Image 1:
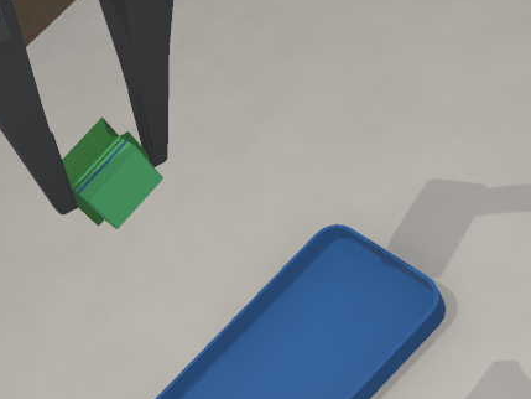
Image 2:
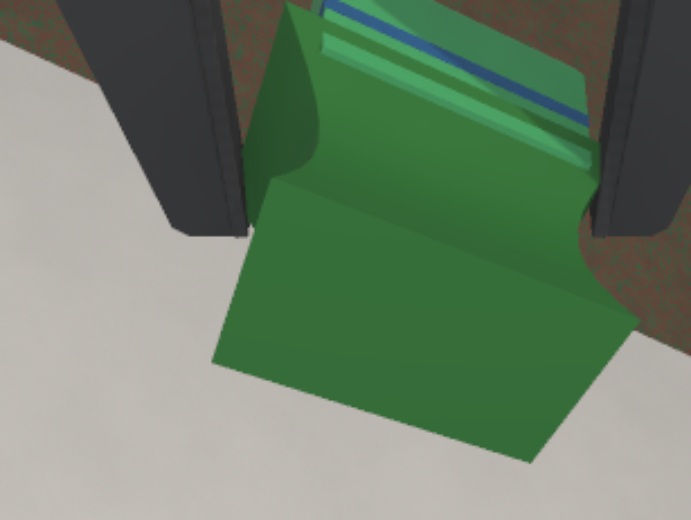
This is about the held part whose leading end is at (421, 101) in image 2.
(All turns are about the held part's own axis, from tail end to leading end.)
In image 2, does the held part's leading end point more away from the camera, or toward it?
Away

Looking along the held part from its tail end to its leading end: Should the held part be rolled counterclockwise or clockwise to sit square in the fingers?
Counterclockwise

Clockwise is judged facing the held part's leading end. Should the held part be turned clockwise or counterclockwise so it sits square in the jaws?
Clockwise
